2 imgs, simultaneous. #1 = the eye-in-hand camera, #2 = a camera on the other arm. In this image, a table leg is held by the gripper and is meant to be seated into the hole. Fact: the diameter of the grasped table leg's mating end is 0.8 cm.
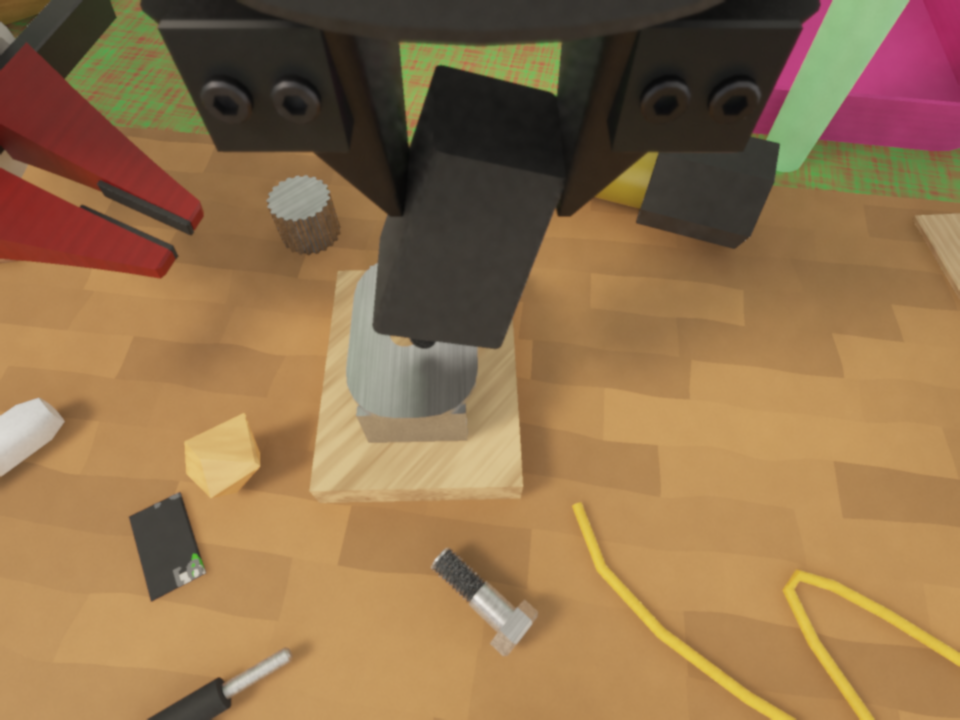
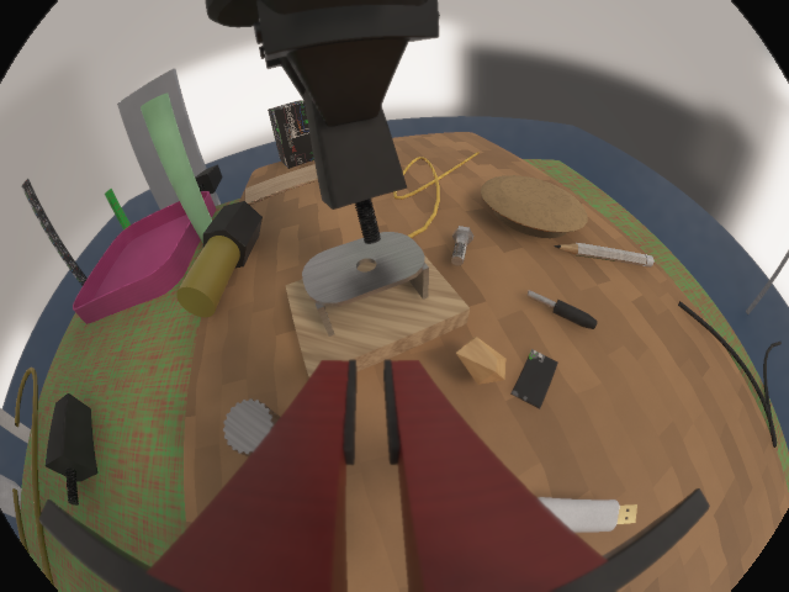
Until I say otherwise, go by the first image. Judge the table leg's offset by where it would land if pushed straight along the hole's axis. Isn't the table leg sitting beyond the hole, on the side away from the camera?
No

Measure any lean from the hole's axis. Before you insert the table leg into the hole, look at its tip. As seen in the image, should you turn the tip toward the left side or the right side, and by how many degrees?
The right side, 16 degrees

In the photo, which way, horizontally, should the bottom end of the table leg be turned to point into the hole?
Right

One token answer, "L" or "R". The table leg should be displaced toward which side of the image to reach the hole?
L

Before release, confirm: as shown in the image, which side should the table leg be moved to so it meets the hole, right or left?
Left

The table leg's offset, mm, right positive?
4.4 mm
